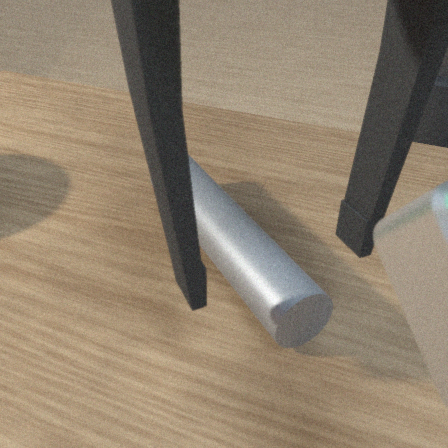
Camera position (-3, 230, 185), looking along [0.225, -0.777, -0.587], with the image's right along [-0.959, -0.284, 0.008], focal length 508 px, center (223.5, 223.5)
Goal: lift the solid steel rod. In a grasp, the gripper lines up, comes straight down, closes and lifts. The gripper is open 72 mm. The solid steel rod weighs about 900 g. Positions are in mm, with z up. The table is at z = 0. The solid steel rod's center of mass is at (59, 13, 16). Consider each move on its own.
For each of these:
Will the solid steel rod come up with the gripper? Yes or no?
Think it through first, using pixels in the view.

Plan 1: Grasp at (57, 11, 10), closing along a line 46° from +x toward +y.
Open fingertips: (171, 259) and (282, 221)
Their height above the table: 10 mm
Way in: clear.
The fingers overlap it by 22 mm from their tips.
Width at the pads: 31 mm
Once gripped, the pads press on it head-on.
Weight: about 900 g
Center of mass: (226, 232), 0 mm horizontally from the middle of where it's gripped
The pads can hold that.
Answer: Yes

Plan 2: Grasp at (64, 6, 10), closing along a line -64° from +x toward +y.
Open fingertips: (211, 197) and (231, 272)
Their height above the table: 10 mm
Way in: a finger hits the solid steel rod at (250, 239).
Answer: No

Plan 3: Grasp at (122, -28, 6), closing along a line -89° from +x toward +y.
Open fingertips: (129, 221) and (170, 165)
Their height above the table: 6 mm
Way in: clear.
The fingers overlap it by 25 mm from their tips.
They meet a corner or a slope.
That's too steep for friction to hold.
Answer: No

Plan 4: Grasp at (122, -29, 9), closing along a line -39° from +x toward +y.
Open fingertips: (127, 164) and (178, 213)
Their height above the table: 9 mm
Way in: a finger hits the solid steel rod at (196, 181).
Answer: No

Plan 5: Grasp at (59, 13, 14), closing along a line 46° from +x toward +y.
Open fingertips: (167, 254) and (279, 216)
Their height above the table: 14 mm
Way in: clear.
The fingers overlap it by 17 mm from their tips.
Width at the pads: 31 mm
Once gripped, the pads press on it head-on.
Weight: about 900 g
Center of mass: (226, 232), 1 mm horizontally from the middle of where it's gripped
The pads can hold that.
Answer: Yes

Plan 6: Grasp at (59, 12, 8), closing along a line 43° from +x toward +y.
Open fingertips: (166, 259) and (280, 225)
Their height above the table: 8 mm
Way in: clear.
The fingers overlap it by 23 mm from their tips.
Width at the pads: 31 mm
Once gripped, the pads press on it head-on.
Weight: about 900 g
Center of mass: (226, 232), 1 mm horizontally from the middle of where it's gripped
The pads can hold that.
Answer: Yes
